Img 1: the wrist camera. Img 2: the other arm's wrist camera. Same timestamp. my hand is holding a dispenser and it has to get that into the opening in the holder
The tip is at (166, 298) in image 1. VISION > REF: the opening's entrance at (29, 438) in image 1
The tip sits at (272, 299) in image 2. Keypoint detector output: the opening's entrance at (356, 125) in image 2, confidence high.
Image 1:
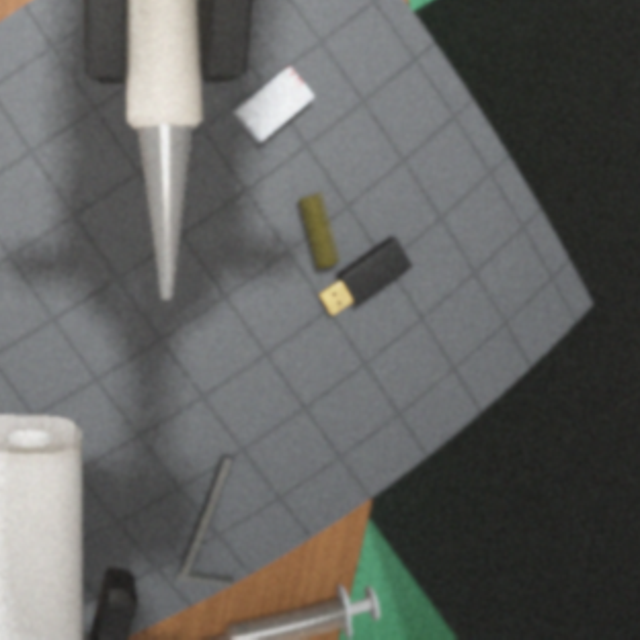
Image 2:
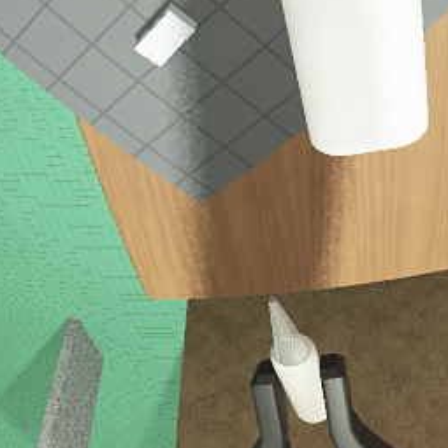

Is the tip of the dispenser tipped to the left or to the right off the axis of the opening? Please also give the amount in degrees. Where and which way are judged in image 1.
0 degrees
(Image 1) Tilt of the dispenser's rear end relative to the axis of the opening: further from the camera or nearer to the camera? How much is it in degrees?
0 degrees
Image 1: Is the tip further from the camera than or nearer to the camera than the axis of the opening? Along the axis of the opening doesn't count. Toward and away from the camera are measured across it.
Nearer
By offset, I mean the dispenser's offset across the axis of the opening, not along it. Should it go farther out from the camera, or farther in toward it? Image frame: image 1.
Farther out from the camera, 19 mm.
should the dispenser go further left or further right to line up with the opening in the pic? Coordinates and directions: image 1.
further left
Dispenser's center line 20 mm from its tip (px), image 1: (165, 157)
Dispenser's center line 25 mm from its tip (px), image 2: (292, 352)
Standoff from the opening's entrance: 28 mm
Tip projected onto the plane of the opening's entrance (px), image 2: (241, 214)
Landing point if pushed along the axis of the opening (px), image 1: (165, 479)
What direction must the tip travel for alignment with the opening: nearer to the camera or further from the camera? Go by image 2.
Further
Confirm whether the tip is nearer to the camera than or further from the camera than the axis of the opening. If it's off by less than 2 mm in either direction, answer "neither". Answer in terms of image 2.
Nearer
